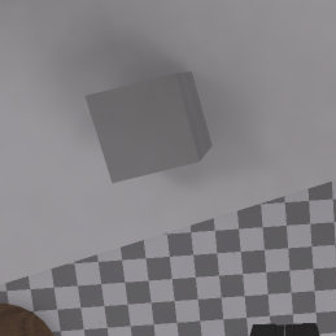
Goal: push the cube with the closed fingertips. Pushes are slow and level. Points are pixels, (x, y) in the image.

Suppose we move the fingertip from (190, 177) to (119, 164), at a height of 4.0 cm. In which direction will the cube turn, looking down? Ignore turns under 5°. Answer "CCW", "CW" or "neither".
CW
